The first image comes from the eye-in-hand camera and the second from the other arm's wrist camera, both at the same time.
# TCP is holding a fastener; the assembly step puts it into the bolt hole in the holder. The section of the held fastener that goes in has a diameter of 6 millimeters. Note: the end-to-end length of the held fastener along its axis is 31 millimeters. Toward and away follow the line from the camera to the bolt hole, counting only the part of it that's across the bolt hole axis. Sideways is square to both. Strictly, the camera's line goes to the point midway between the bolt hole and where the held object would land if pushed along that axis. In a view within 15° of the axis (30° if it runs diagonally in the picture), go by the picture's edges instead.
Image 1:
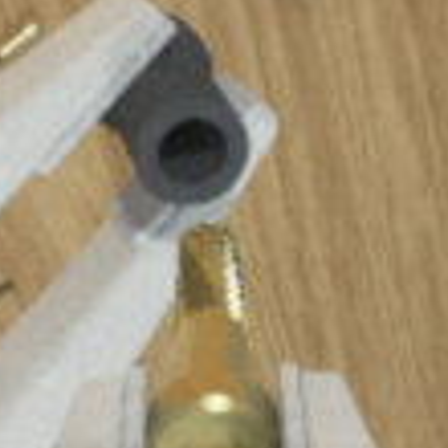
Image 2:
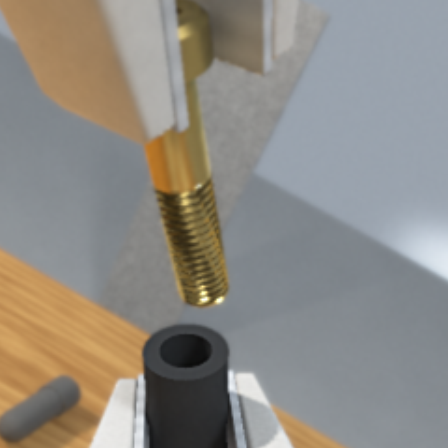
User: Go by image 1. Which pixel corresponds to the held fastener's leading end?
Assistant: (210, 249)
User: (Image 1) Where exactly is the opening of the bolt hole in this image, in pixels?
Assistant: (192, 152)
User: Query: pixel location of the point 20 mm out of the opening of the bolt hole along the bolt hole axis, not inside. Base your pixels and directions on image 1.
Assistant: (244, 242)
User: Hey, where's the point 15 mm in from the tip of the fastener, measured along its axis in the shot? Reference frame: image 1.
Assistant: (211, 337)
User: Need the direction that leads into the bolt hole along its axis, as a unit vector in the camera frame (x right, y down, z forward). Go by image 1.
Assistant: [-0.31, -0.37, 0.87]
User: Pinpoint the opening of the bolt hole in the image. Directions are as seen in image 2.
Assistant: (185, 350)
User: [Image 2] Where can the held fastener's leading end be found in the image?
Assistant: (204, 290)
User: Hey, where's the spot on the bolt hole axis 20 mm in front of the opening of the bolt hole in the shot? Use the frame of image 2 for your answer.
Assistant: (182, 214)
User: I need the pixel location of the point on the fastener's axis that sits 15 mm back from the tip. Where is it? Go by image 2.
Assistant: (182, 181)
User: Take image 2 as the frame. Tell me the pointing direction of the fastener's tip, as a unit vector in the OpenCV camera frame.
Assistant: [0.11, 0.70, 0.70]
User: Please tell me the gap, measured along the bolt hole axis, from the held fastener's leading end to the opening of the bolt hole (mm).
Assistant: 12.1
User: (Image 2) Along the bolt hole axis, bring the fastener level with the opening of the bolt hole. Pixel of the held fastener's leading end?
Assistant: (204, 369)
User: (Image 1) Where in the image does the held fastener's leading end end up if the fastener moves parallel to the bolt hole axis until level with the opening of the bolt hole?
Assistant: (181, 194)
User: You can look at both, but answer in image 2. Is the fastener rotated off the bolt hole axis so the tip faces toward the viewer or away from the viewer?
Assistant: away
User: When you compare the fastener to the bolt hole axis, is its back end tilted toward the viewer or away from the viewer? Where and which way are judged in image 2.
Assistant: toward
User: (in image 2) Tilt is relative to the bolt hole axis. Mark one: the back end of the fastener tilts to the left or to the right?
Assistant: left
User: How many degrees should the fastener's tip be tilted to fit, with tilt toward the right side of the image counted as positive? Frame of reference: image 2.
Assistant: -8°
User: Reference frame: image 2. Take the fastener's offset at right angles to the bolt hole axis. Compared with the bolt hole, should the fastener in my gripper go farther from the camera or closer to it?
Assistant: It should go farther from the camera.
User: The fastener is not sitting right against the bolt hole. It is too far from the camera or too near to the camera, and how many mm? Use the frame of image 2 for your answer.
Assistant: Too near to the camera, by 3.8 mm.
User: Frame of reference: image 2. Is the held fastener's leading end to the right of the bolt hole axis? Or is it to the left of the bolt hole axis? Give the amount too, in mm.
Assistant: 2.4 mm right
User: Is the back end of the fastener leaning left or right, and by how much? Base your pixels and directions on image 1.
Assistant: Left, 12°
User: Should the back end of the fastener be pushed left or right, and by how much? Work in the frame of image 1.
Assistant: Right, 12°
